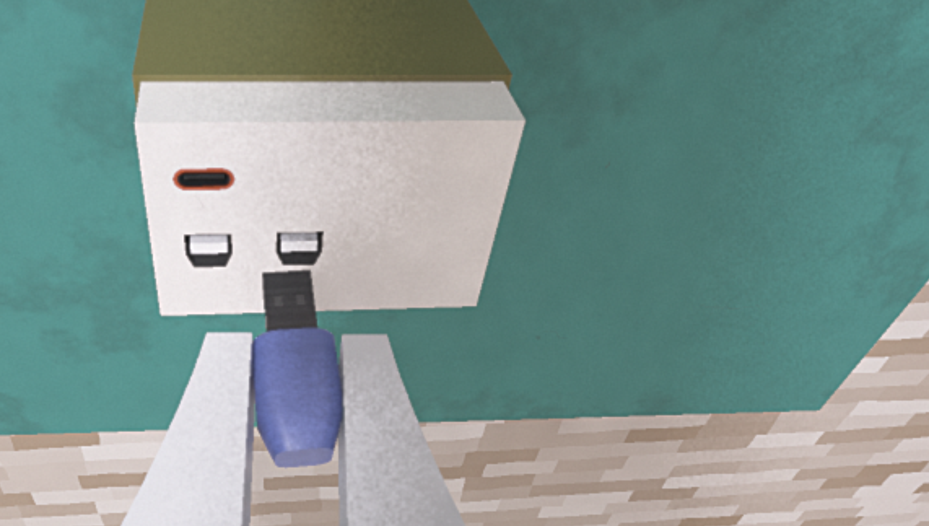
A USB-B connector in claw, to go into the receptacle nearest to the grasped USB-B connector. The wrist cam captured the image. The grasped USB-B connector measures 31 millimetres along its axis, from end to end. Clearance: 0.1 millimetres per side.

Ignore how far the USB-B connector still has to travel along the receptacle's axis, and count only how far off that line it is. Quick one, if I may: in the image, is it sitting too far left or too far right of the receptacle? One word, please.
left
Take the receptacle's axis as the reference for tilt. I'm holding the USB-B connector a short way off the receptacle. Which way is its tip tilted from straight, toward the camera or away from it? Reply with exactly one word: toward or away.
toward
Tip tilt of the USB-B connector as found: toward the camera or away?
As found, the tip is tilted 18° toward the camera.
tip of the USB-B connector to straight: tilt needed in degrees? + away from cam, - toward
+18°
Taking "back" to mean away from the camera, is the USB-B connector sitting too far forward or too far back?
too far forward
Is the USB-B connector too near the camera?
Yes
